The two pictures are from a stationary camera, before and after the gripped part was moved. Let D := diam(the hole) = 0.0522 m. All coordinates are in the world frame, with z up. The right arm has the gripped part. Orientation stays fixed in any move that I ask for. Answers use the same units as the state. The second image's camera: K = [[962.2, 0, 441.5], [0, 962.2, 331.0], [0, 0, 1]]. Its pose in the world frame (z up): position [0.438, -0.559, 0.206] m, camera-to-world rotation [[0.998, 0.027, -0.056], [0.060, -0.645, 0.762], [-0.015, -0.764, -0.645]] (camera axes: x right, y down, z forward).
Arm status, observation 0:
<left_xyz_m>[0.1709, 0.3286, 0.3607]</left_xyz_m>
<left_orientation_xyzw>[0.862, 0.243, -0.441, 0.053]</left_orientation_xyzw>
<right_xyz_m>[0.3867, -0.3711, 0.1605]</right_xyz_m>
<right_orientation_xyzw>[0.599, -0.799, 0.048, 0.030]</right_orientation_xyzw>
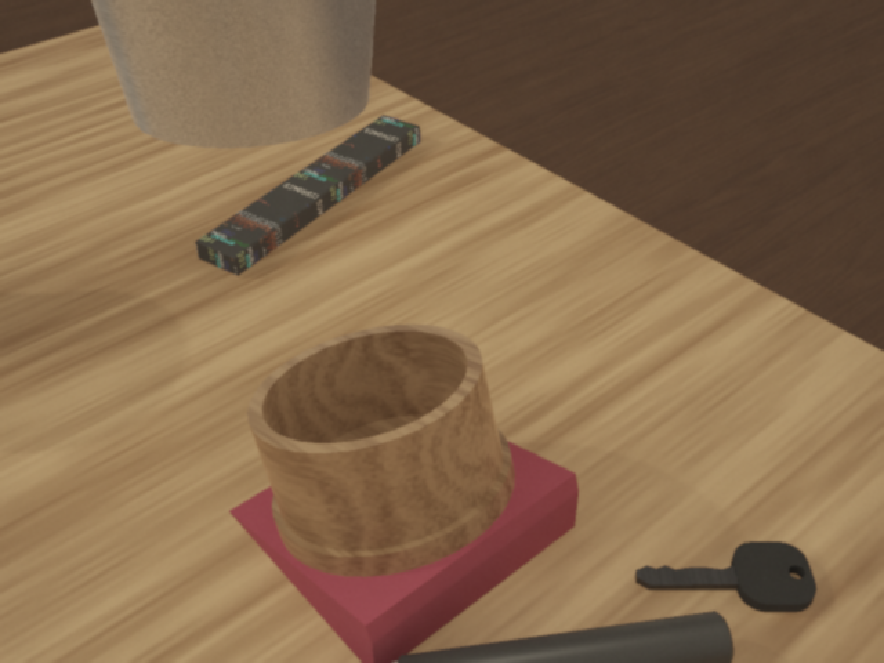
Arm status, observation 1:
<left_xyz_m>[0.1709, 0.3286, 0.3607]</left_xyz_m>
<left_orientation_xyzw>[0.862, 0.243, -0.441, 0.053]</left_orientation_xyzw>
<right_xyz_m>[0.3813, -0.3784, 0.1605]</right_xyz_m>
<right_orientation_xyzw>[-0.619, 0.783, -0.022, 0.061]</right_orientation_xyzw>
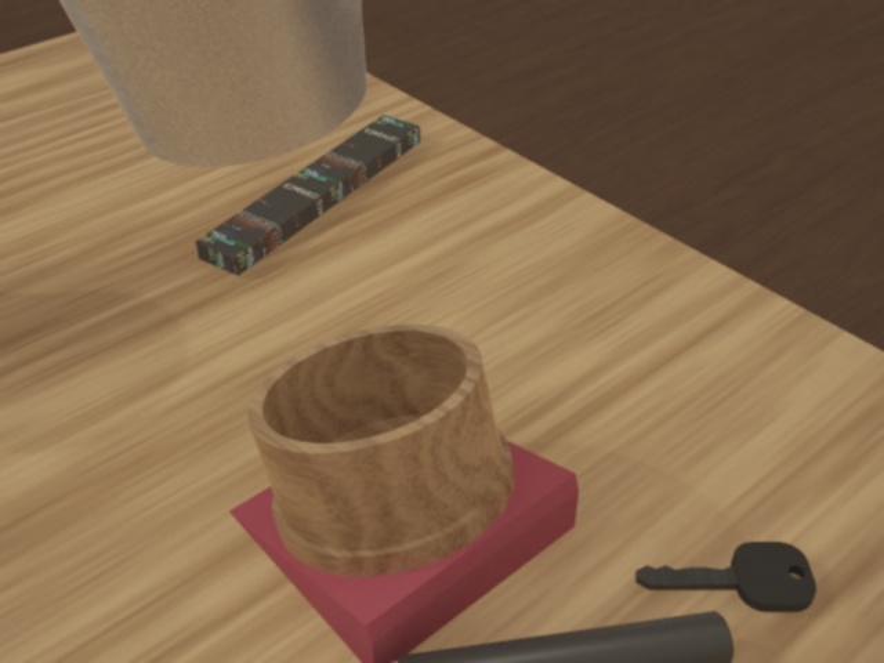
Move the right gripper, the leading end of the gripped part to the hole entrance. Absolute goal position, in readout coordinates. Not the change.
[0.4014, -0.3883, 0.0901]

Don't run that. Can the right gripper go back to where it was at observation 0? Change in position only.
[0.0054, 0.0073, 0.0000]

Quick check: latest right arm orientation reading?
[-0.619, 0.783, -0.022, 0.061]

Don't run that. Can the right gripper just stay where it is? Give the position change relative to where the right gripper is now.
[0.0000, 0.0000, 0.0000]
